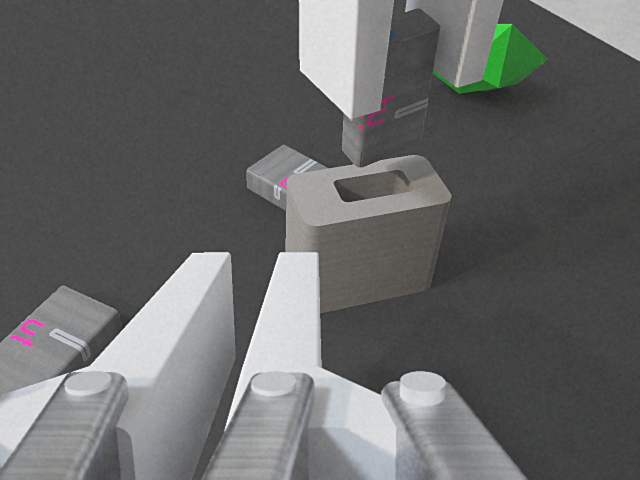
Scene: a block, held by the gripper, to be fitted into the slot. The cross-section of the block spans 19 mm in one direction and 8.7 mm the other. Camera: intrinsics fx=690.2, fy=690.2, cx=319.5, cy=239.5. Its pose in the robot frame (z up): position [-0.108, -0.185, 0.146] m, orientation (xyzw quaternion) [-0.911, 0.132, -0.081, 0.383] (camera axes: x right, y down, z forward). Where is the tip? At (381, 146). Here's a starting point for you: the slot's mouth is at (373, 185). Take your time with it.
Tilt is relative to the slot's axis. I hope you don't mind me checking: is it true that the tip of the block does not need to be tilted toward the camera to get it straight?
No
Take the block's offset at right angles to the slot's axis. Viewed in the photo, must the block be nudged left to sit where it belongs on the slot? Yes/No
Yes
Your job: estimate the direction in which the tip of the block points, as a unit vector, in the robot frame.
[0.07, 0.10, -0.99]
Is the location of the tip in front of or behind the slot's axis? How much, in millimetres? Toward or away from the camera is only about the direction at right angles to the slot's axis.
Behind, 1.2 mm
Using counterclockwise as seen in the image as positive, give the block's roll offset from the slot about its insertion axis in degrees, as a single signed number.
13
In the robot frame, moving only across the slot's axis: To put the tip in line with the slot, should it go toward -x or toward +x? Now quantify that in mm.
-x, 1.2 mm
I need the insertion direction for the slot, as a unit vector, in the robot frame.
[0.00, 0.00, -1.00]
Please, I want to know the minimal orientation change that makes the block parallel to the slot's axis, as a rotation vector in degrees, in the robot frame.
[-6, 4, 0]
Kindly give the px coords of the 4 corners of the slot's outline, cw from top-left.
(331, 180), (401, 169), (415, 190), (343, 203)
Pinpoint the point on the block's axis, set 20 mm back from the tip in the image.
(388, 80)
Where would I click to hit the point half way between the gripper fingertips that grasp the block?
(391, 74)
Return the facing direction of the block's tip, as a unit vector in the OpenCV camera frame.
[-0.01, 0.64, 0.77]
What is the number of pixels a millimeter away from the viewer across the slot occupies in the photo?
2.4
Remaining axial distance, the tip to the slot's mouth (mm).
11.7 mm
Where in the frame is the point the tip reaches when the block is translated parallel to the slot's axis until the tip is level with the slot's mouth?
(376, 183)
